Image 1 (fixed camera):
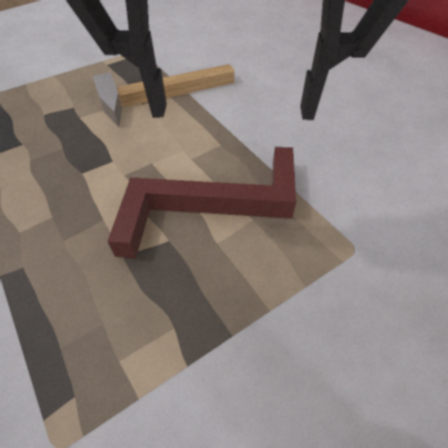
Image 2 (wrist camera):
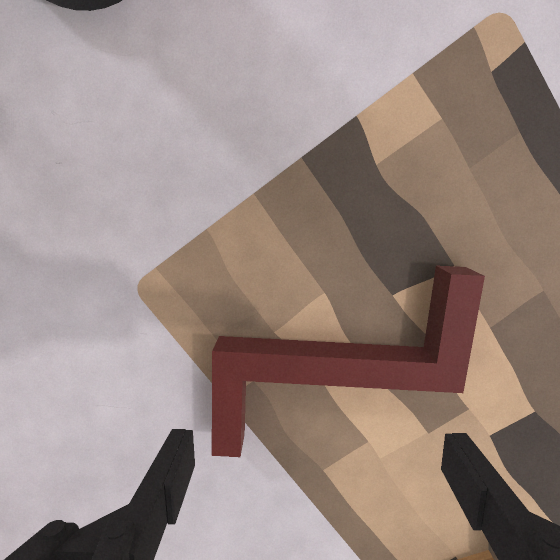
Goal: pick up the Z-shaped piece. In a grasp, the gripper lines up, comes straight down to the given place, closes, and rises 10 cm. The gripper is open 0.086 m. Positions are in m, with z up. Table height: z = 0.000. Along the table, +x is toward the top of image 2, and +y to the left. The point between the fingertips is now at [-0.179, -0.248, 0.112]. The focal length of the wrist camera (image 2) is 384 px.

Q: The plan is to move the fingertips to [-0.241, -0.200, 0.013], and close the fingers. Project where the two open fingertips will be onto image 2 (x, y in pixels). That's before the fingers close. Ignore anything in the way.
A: [162, 426] and [296, 428]

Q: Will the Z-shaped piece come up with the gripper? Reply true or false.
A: true
